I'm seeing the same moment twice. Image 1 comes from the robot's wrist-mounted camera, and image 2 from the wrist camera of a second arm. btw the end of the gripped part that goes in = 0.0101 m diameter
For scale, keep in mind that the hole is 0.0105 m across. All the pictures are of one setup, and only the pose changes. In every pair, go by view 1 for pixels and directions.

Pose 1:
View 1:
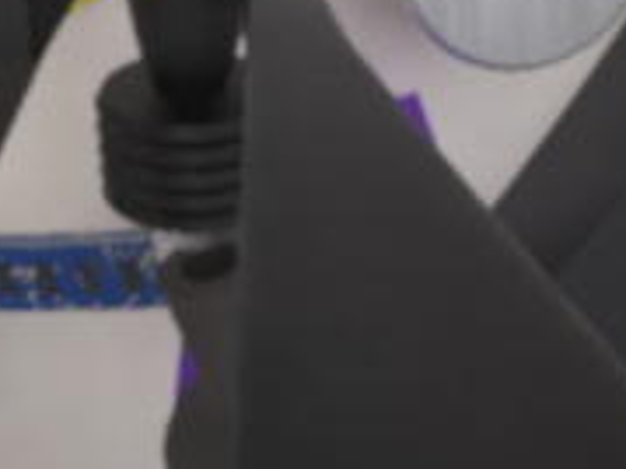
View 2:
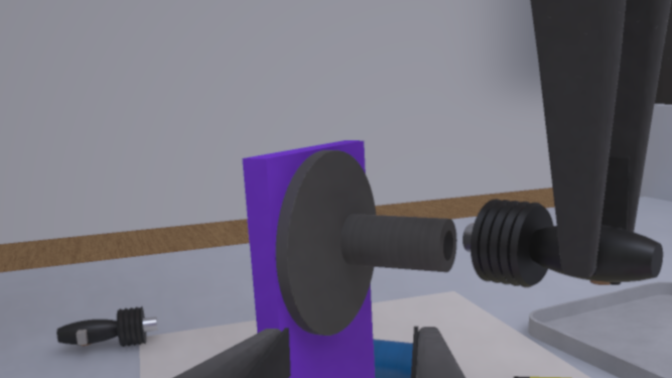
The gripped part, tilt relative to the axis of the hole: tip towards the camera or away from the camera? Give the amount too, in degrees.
Away, 4.5 degrees
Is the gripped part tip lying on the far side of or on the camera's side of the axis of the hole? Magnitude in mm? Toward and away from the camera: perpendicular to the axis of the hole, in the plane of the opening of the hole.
Camera's side, 3 mm
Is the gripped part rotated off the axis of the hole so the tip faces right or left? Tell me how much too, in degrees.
Left, 14.9 degrees

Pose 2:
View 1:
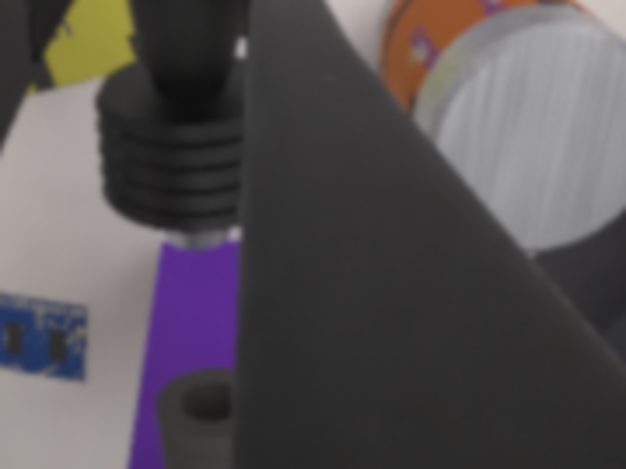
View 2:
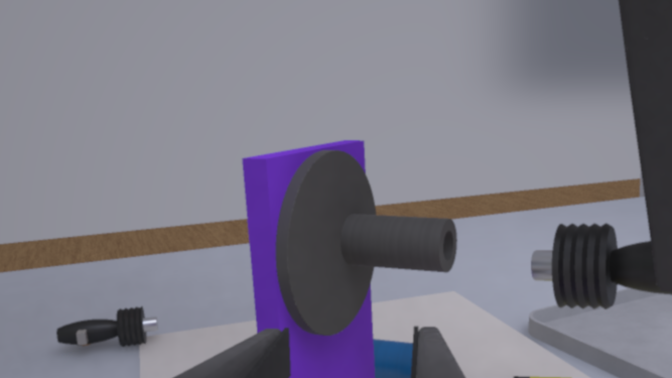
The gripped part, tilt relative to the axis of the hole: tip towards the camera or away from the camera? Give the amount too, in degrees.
Away, 4.1 degrees
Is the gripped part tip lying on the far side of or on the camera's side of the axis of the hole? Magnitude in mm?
Far side, 5 mm
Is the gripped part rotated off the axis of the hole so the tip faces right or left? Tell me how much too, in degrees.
Left, 1.7 degrees

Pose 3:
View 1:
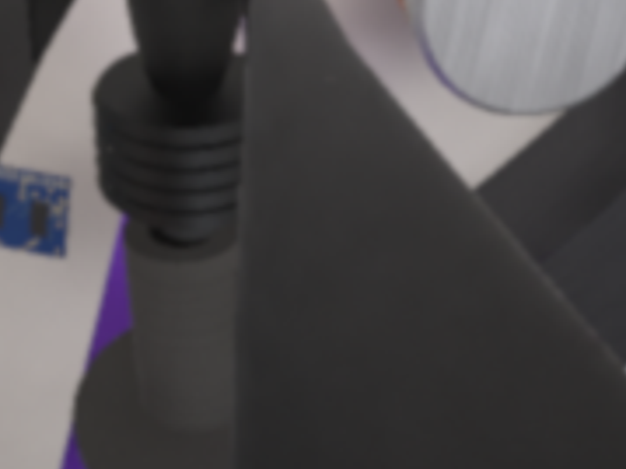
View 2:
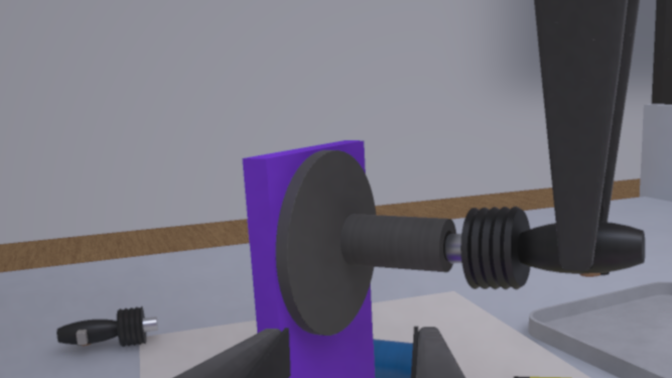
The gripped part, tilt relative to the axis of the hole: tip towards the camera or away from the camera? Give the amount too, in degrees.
Away, 4.7 degrees
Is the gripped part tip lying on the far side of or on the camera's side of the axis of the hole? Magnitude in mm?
Far side, 1 mm
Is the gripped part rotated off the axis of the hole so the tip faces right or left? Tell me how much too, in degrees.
Left, 1.4 degrees

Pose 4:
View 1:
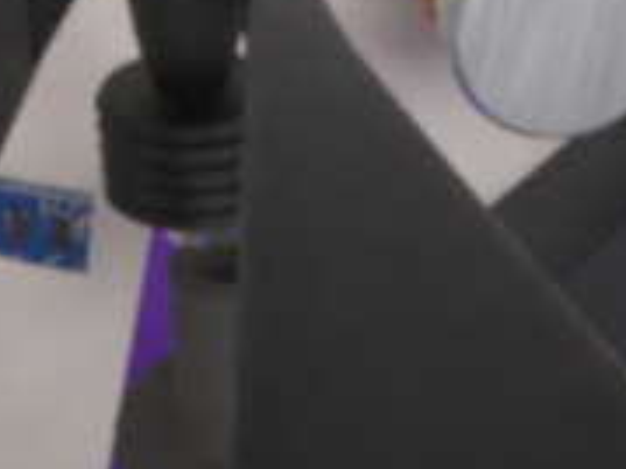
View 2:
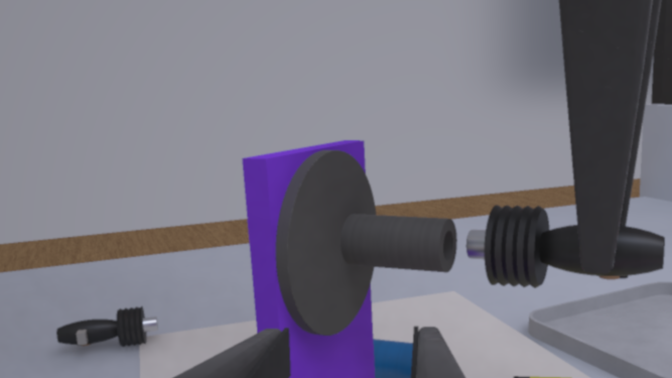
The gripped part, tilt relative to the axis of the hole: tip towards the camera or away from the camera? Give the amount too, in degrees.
Away, 0.9 degrees
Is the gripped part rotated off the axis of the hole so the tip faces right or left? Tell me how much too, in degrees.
Right, 0.1 degrees

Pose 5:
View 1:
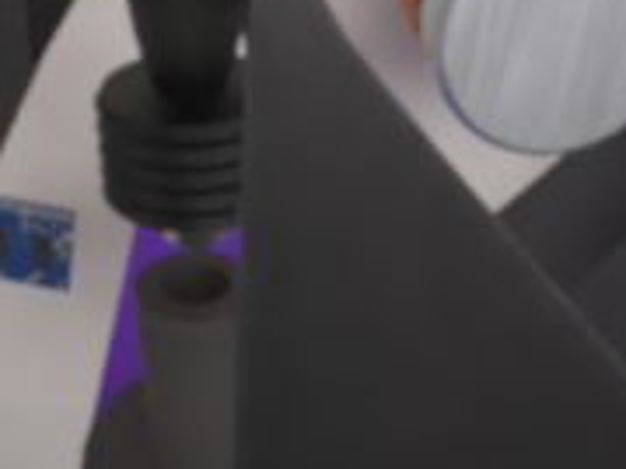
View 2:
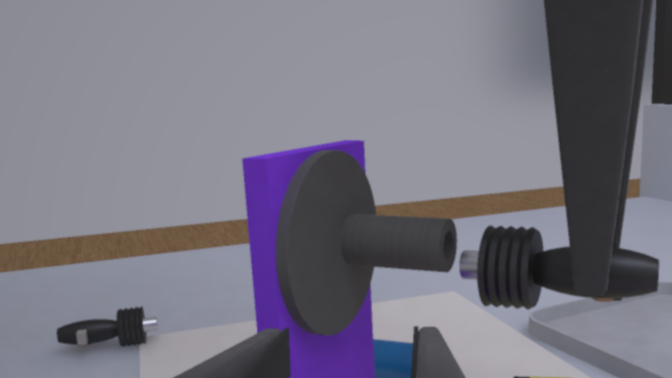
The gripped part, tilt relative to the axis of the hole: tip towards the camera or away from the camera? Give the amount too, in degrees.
Away, 0.8 degrees
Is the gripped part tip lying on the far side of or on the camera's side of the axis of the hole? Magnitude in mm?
Far side, 6 mm
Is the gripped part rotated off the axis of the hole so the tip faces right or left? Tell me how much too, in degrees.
Right, 0.1 degrees
